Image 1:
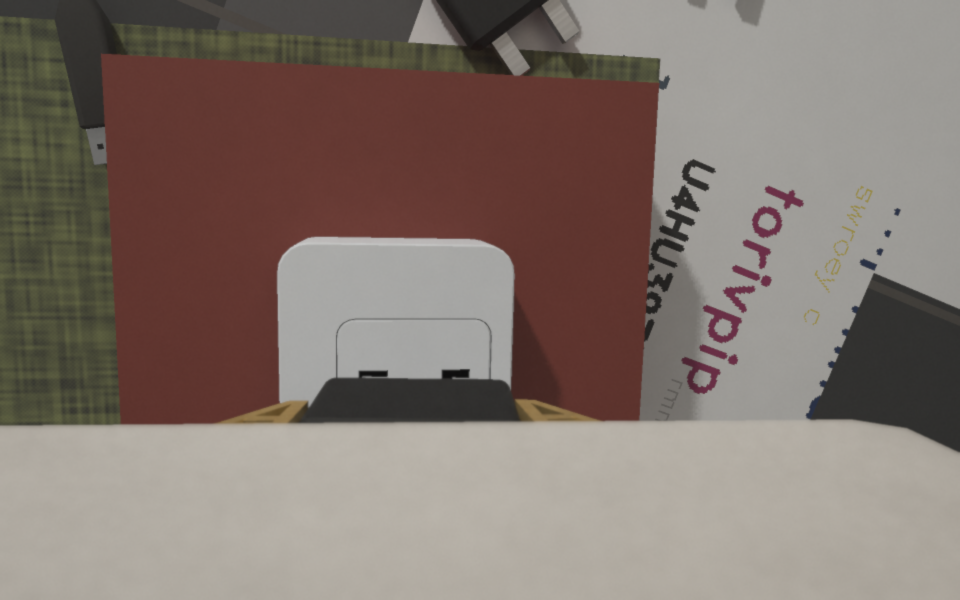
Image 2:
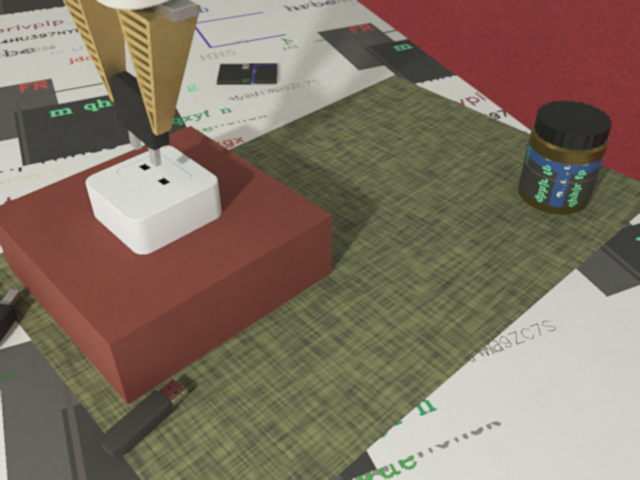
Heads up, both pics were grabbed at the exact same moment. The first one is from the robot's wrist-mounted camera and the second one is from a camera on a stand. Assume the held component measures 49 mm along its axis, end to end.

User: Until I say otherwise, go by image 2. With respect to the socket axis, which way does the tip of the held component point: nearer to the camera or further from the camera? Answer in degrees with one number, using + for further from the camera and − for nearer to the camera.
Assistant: 5

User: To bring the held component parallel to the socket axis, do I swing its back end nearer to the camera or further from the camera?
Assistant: further

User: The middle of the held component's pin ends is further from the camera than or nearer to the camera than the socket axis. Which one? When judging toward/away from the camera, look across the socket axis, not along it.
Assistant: nearer

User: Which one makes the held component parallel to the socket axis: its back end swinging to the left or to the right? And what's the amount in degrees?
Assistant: 3° left

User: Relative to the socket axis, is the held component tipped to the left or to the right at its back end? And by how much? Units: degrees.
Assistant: 3° right
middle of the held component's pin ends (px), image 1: (420, 384)
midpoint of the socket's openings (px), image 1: (414, 379)
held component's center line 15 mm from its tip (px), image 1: (417, 402)
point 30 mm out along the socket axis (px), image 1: (422, 413)
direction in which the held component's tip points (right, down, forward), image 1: [-0.04, -0.15, 0.99]
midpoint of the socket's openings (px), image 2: (154, 174)
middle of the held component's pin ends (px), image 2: (146, 155)
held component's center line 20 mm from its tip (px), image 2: (142, 128)
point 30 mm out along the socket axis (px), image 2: (146, 132)
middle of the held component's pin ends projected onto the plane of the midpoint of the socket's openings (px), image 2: (150, 175)
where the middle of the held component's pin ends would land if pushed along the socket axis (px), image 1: (416, 370)
